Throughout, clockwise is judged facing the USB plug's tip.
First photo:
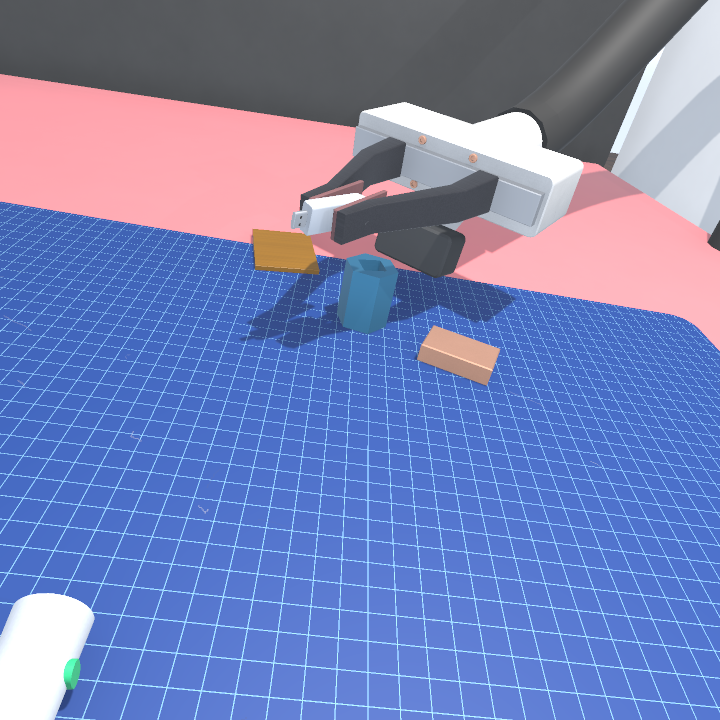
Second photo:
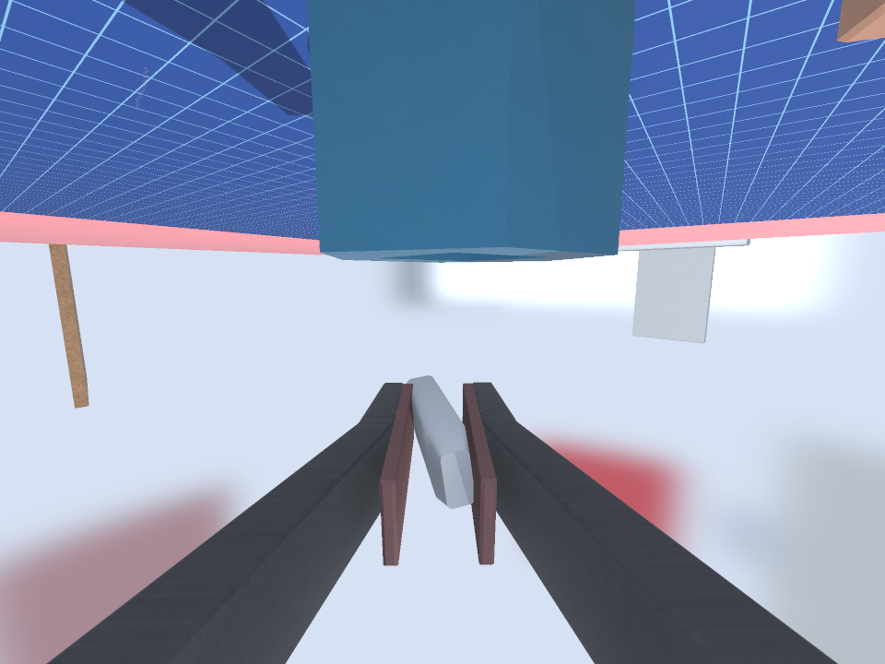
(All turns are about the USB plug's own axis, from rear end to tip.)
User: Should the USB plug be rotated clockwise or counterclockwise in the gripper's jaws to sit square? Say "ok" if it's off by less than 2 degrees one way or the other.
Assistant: Counterclockwise
